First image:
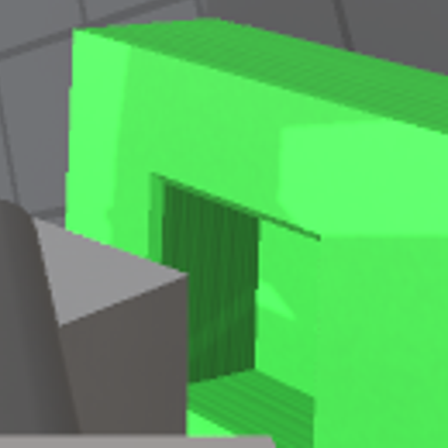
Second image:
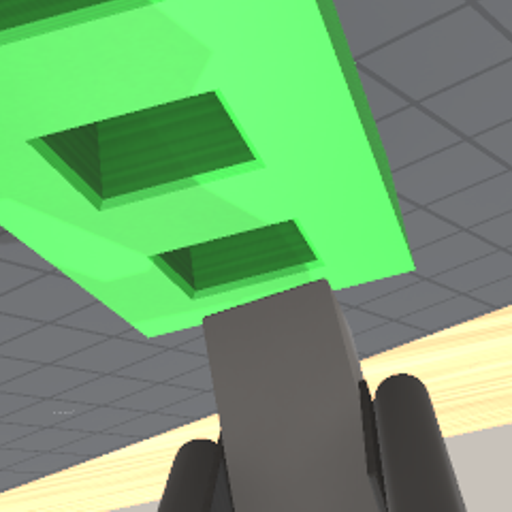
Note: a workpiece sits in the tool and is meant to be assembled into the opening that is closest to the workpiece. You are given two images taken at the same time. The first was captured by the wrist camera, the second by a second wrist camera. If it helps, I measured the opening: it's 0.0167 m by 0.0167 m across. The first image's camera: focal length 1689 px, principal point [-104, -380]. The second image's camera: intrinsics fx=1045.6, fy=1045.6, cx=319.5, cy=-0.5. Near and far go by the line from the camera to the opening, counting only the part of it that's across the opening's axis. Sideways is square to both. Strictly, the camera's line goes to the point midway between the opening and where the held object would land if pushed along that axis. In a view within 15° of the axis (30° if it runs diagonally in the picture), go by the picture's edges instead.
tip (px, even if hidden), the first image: [112, 345]
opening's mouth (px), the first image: [226, 322]
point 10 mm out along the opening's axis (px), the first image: [127, 343]
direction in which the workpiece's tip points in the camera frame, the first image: [0.75, 0.00, 0.66]
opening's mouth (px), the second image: [241, 261]
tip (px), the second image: [278, 320]
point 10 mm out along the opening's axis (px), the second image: [253, 341]
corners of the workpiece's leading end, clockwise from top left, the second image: [205, 315], [323, 277], [345, 325], [238, 360]
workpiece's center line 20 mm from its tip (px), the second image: [315, 484]
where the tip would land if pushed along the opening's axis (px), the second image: [270, 270]
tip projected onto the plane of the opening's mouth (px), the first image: [176, 331]

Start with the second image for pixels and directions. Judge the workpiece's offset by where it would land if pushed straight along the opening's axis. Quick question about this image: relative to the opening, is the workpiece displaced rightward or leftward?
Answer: It's displaced rightward.

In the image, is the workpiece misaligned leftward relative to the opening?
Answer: No

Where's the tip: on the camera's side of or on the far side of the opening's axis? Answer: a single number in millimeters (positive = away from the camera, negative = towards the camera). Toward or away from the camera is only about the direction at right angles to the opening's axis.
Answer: 4.9

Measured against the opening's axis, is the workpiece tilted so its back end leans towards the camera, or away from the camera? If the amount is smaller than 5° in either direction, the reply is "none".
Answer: towards

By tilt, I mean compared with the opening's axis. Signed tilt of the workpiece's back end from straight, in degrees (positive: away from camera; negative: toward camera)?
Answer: -8°

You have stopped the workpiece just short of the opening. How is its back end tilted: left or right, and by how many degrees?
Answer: Right, 3°

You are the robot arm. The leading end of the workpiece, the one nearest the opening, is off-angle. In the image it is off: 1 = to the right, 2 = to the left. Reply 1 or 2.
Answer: 2
